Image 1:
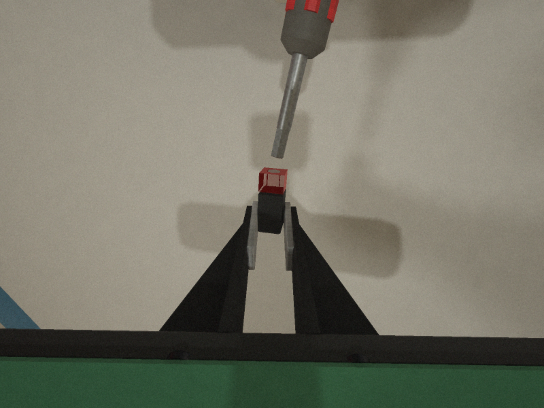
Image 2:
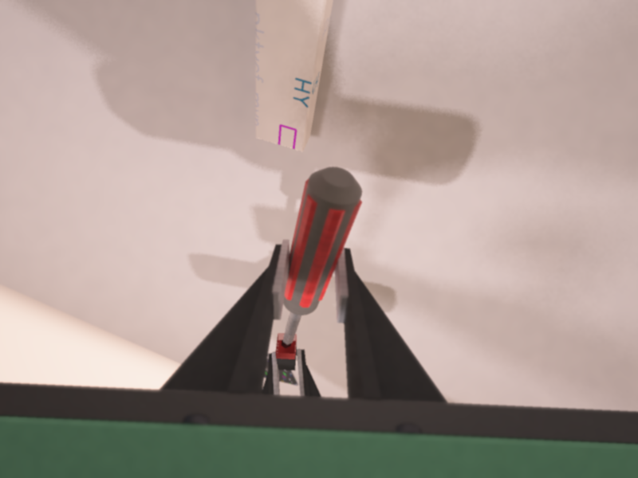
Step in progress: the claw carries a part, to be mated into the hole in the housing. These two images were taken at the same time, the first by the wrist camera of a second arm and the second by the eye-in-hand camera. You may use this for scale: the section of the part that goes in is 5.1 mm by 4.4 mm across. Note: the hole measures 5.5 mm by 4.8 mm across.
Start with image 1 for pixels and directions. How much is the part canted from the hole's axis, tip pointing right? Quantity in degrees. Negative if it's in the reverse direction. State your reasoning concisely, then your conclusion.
Tip at (277, 157)
30 mm back along its center line: (297, 67)
If it were straight, that would be at (282, 65)
The difference has a component of 14.7 px right
At about 3.06 px/mm, that's 14.7 / 3.06 = 4.8 mm
Its tail end leans asin(4.8 / 30) = 9° that way, so its tip points left
So: -9

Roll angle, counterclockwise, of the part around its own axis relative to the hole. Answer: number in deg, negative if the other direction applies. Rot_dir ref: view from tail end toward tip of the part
0
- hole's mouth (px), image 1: (273, 171)
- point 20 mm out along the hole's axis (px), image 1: (277, 115)
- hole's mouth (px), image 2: (286, 343)
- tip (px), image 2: (287, 339)
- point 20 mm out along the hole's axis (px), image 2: (284, 324)
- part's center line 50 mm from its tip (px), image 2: (306, 278)
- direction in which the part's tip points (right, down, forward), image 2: [-0.21, 0.67, 0.71]
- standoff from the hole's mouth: 5.5 mm
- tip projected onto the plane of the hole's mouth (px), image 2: (288, 344)
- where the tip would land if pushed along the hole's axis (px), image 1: (276, 171)

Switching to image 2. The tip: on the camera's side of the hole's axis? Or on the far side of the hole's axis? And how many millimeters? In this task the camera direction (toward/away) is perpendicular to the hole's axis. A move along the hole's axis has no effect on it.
camera's side, 0.9 mm

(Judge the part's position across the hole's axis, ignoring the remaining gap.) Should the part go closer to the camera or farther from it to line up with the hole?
Farther
